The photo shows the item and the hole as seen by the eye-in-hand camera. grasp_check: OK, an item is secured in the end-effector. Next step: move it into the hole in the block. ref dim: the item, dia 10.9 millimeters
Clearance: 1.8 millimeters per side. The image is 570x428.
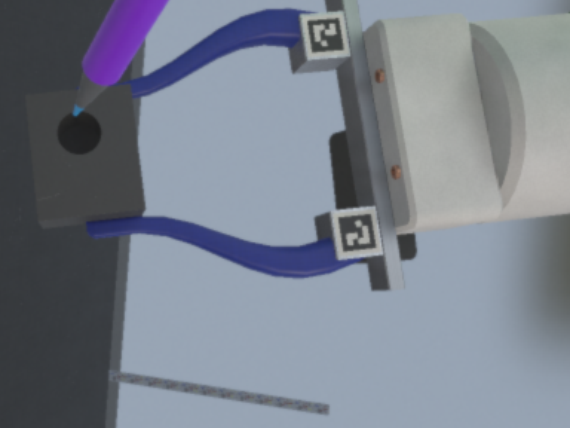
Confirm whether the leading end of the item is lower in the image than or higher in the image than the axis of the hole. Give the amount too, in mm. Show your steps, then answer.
Leading end at [74, 114], hole at [79, 132]
Gap along the axis ≈ 26.0 mm
Pushed straight in, it lands at [76, 133]
Its miss has a component of 0.2 px toward the bottom of the picture
Scale that way ≈ 3.01 px/mm
Offset = 0.2 / 3.01 = 0.1 mm
Answer: lower, 0.1 mm
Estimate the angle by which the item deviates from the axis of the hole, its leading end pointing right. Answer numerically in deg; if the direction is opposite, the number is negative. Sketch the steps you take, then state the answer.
Leading end at [74, 114]
50 mm back along its center line: [133, 13]
If it were straight, that would be at [69, 63]
The difference has a component of 64.1 px right
At about 4.28 px/mm, that's 64.1 / 4.28 = 15.0 mm
Its rear end leans asin(15.0 / 50) = 17° that way, so its leading end points left
Answer: -17
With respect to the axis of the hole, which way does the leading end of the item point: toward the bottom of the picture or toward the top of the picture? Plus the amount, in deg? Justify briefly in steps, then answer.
Leading end at [74, 114]
50 mm back along its center line: [133, 13]
If it were straight, that would be at [69, 63]
The difference has a component of 56.1 px toward the top of the picture
At about 4.12 px/mm, that's 56.1 / 4.12 = 13.6 mm
Its rear end leans asin(13.6 / 50) = 16° that way, so its leading end points toward the bottom of the picture
Answer: down, 16 degrees
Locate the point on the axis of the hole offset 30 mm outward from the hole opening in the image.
[77, 110]
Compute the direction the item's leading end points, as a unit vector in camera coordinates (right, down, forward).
[-0.34, 0.40, 0.85]
